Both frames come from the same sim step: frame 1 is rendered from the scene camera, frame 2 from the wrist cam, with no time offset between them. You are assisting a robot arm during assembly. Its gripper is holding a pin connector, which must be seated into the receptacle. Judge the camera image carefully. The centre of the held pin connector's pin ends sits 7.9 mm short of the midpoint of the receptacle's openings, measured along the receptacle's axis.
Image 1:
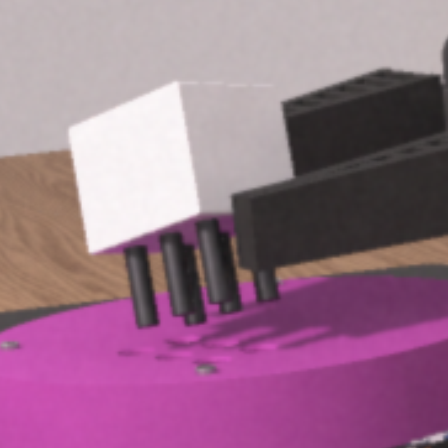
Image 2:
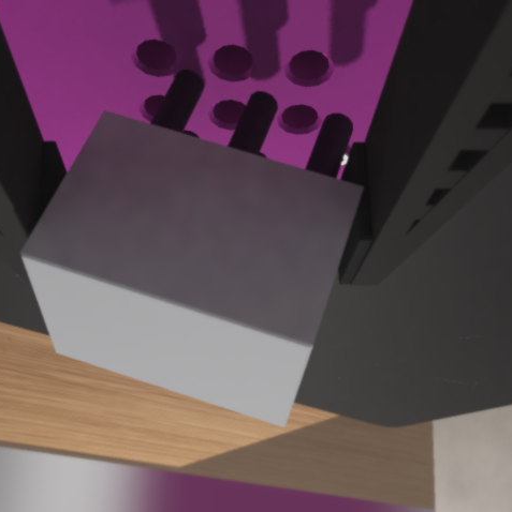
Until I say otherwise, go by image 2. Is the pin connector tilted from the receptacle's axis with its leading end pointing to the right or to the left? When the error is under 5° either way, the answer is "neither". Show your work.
Leading end at (259, 133)
30 mm back along its center line: (197, 277)
If it were straight, that would be at (250, 303)
The difference has a component of 54.1 px to the left
At about 6.85 px/mm, that's 54.1 / 6.85 = 7.9 mm
Its tail end leans asin(7.9 / 30) = 15° that way, so its leading end points to the right
Answer: right

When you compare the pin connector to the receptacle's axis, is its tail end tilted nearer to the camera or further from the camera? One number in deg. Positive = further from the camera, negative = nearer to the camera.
-9

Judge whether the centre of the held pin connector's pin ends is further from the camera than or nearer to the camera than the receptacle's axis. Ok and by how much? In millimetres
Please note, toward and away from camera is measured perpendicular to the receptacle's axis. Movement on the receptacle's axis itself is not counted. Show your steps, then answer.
Image 2: leading end at (259, 133), receptacle at (231, 90)
Image 1: leading end at (208, 313), receptacle at (197, 349)
Let g be the gap along the axis, d the offset away from image 2's camera, and s the offset to the right in image 2
s ≈ 5.0 mm
In image 2 it looks 6.0 mm out along the axis: 0.76 g + 0.65 d - 0.02 s = 6.0
In image 1 it looks 7.1 mm out along the axis: 0.98 g - 0.12 d - 0.14 s = 7.1
Solving: g = 8.0 mm, d = 0.1 mm
Answer: further, 0.1 mm
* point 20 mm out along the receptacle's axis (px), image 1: (185, 253)
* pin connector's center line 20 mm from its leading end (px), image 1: (191, 216)
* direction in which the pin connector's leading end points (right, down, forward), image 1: [0.18, 0.98, -0.04]
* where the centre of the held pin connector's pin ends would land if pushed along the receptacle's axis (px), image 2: (261, 93)
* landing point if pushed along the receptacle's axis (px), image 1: (212, 351)

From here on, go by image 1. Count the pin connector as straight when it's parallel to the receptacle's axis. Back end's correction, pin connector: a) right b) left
a

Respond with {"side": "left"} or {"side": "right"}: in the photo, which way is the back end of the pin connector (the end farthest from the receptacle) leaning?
{"side": "left"}
